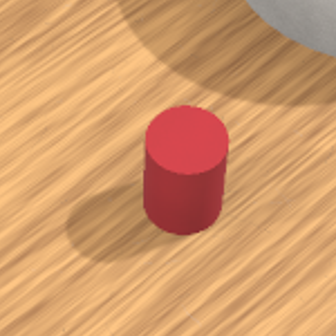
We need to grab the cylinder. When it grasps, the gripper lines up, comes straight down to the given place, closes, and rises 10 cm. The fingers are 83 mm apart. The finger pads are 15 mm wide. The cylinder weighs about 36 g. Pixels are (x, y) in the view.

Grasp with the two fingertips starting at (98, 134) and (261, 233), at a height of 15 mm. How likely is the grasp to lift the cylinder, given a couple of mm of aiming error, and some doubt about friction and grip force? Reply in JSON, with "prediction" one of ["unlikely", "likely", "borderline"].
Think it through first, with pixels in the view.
Way in: clear.
The fingers overlap it by 31 mm from their tips.
Width at the pads: 33 mm
Once gripped, the pads press on it head-on.
Weight: about 36 g
Center of mass: (184, 171), 2 mm horizontally from the middle of where it's gripped
The pads can hold that.
Answer: {"prediction": "likely"}
